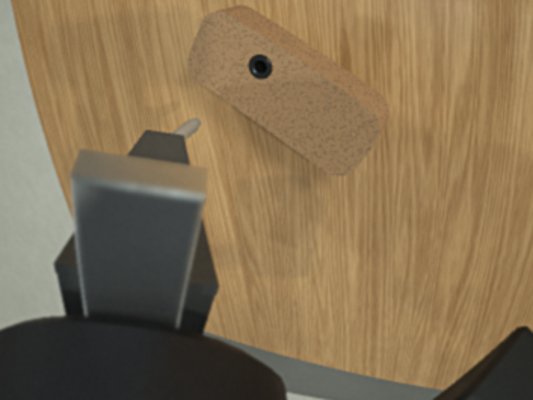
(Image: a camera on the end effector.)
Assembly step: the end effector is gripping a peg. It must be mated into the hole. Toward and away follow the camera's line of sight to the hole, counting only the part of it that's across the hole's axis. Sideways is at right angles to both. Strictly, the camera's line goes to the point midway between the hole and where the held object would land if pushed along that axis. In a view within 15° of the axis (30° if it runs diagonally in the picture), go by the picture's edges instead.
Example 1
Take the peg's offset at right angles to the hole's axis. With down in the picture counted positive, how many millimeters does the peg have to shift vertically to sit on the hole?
-6.0 mm

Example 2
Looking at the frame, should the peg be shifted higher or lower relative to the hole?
Higher

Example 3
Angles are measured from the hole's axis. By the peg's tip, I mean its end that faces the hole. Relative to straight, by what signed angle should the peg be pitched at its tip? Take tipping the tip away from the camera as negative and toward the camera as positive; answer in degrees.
-16°

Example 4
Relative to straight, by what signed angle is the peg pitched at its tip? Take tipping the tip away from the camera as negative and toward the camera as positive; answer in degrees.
+16°

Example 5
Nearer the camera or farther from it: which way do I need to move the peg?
Nearer the camera.

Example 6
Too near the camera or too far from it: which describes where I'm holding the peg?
Too far from it.
